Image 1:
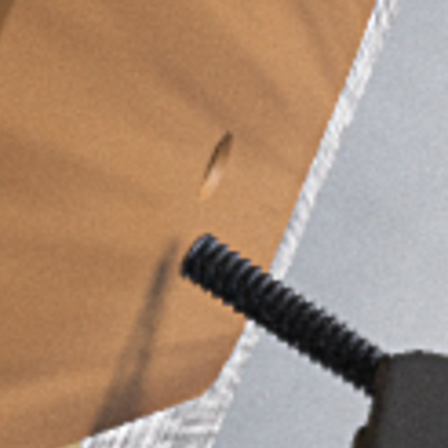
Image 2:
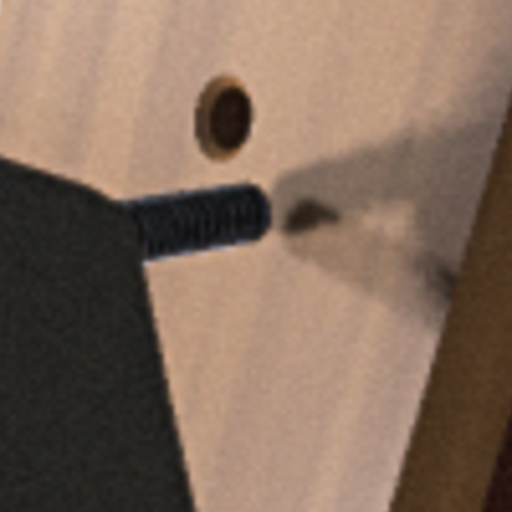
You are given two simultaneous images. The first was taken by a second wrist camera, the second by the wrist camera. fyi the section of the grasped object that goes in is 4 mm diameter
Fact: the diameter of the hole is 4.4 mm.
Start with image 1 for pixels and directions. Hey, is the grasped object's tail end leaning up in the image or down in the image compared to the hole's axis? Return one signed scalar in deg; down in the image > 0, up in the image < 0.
11
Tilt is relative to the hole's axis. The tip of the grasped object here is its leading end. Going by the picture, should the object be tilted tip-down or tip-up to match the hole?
tip-down
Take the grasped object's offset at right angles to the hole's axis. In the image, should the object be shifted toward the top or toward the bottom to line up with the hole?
Toward the top
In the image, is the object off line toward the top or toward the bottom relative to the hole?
Toward the bottom
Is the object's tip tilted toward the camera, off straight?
No.
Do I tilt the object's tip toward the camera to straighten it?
Yes.
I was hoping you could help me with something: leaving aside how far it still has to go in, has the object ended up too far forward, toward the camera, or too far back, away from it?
forward
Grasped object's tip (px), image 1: (194, 253)
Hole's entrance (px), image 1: (216, 166)
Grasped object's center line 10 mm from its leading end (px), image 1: (306, 327)
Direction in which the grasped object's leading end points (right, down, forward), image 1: [-0.84, -0.55, 0.03]
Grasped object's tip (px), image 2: (249, 212)
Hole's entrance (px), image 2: (222, 118)
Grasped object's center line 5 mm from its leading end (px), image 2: (196, 220)
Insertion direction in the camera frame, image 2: [0.84, 0.07, 0.54]
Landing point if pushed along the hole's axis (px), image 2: (271, 213)
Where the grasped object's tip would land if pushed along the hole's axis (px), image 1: (170, 244)
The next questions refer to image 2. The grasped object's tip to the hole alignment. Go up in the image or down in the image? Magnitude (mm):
Up, 5.9 mm
